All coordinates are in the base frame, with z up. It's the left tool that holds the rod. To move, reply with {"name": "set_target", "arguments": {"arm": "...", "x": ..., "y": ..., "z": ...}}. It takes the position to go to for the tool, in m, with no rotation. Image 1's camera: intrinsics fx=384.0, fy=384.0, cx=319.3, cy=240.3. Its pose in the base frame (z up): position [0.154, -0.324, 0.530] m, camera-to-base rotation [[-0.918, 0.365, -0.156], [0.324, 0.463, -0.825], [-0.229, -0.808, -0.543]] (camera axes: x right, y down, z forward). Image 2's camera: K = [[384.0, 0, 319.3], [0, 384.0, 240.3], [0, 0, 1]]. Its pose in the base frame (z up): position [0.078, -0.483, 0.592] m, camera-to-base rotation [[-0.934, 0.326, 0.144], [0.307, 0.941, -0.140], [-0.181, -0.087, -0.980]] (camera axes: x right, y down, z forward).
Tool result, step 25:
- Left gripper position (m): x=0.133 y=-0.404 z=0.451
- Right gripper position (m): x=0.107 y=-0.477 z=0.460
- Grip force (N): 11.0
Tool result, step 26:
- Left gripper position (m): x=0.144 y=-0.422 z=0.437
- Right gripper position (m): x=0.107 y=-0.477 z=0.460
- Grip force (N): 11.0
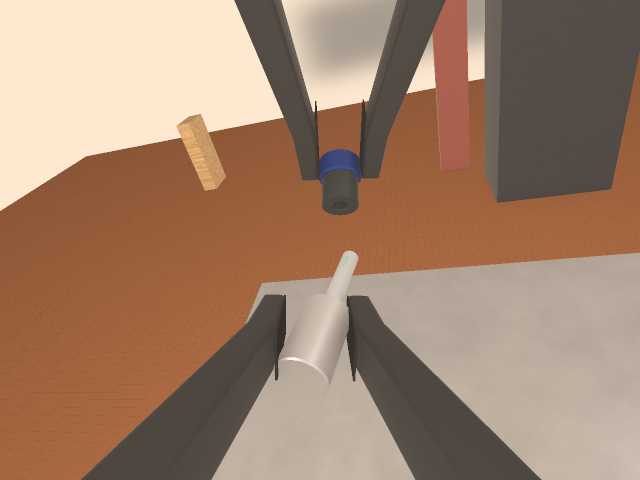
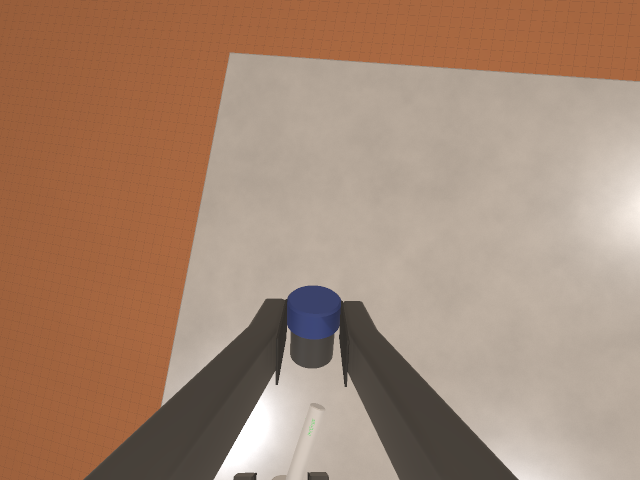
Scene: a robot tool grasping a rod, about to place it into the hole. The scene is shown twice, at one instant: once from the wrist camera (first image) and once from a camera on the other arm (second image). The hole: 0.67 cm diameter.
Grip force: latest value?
11.0 N

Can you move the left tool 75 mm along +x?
{"name": "set_target", "arguments": {"arm": "left", "x": 0.219, "y": -0.422, "z": 0.437}}

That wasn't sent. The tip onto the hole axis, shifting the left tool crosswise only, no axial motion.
{"name": "set_target", "arguments": {"arm": "left", "x": 0.147, "y": -0.424, "z": 0.436}}
